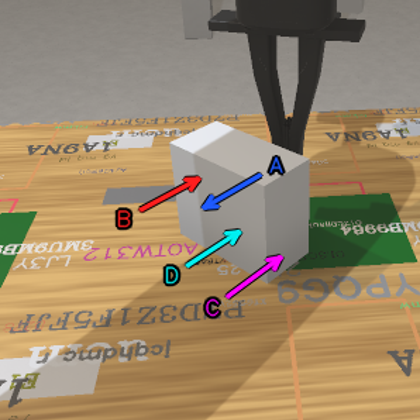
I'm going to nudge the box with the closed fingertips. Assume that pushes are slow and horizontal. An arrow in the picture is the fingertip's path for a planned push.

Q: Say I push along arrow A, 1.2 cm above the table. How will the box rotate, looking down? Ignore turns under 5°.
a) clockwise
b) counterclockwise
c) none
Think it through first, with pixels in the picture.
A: The push goes from (259, 175) to (204, 207).
In the picture, it goes mostly left.
The center of mass is at (240, 198). Projected to the push's height, it's at (242, 227).
The push's line passes above the center of mass.
Pushing left, above the center of mass, turns it counterclockwise.
Answer: b
